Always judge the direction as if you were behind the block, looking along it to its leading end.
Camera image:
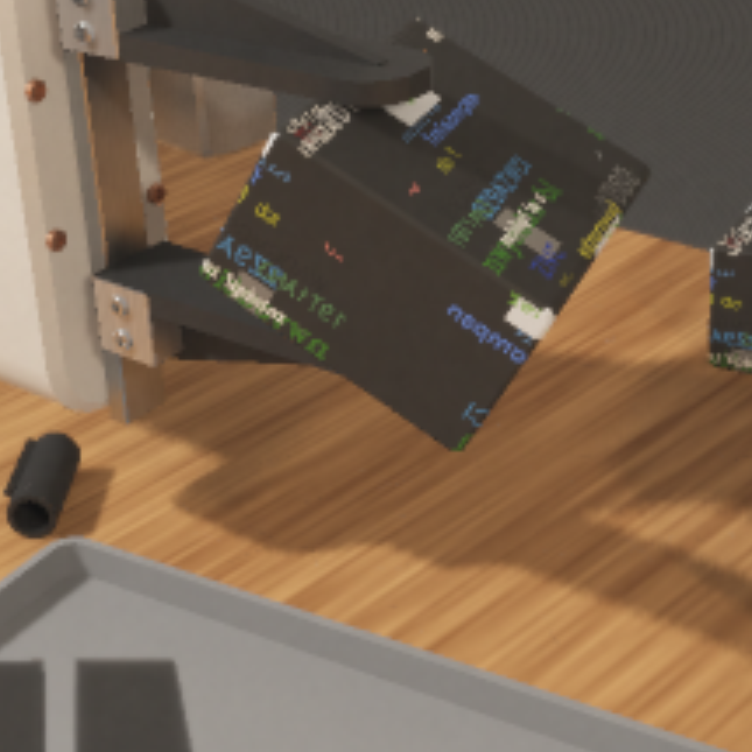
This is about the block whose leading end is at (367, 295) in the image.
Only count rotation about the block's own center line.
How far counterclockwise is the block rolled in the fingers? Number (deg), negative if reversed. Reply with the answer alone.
31
